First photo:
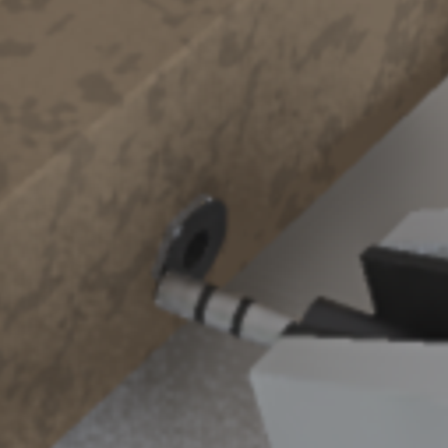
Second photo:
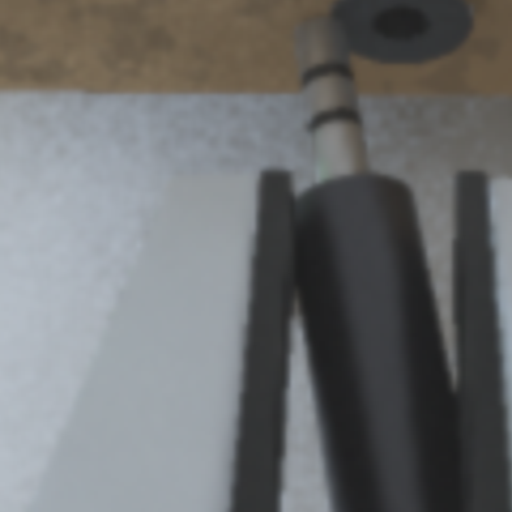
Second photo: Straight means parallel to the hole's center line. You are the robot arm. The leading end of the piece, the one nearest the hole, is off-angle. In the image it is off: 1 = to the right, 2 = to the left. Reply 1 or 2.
2

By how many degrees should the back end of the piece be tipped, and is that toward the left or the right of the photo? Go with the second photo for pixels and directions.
10°, toward the left.

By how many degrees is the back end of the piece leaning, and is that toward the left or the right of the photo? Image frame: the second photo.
10°, toward the right.

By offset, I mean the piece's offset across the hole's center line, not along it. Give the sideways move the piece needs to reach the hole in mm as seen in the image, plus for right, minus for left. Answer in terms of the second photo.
+5.6 mm
